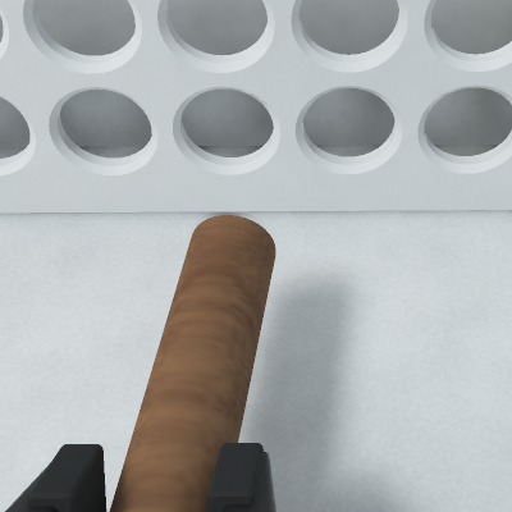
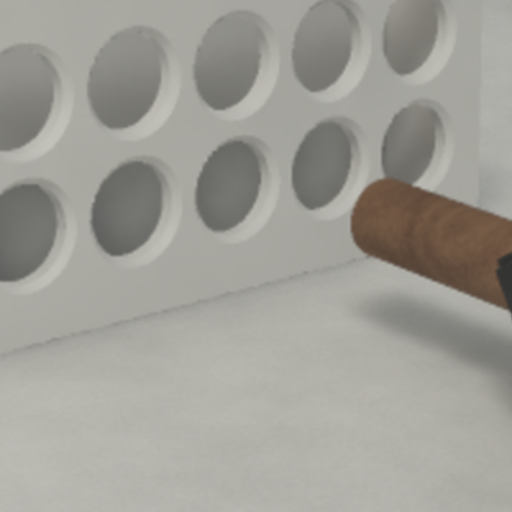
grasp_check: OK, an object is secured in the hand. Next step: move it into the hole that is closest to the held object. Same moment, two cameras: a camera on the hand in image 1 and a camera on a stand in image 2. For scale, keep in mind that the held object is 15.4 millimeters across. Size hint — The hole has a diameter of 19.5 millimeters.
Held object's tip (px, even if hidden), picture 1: (234, 243)
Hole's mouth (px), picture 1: (226, 132)
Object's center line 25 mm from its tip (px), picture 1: (208, 346)
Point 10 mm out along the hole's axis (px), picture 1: (222, 161)
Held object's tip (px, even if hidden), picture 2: (378, 215)
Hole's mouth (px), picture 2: (238, 189)
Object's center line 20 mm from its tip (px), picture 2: (445, 240)
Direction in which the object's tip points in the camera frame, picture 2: [-0.61, -0.21, 0.77]
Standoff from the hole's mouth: 0.0366 m
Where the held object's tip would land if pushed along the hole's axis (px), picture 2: (254, 178)
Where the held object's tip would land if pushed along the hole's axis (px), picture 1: (247, 126)
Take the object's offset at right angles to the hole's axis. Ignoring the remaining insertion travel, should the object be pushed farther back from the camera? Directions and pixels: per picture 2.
No.
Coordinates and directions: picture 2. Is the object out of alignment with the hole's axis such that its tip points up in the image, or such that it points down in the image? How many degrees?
3° up
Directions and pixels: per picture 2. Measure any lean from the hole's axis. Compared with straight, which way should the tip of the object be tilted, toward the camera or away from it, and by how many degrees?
Toward the camera, 5°
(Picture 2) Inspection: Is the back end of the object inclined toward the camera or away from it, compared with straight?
The back end is inclined 5° toward the camera.
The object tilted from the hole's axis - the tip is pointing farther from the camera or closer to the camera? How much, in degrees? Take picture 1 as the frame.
1° closer
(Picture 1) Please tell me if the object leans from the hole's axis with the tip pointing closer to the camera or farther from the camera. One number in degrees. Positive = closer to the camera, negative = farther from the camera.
1
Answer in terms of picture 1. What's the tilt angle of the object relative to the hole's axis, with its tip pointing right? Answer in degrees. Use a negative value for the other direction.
5
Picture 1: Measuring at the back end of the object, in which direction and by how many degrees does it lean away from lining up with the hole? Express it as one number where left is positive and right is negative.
+5°
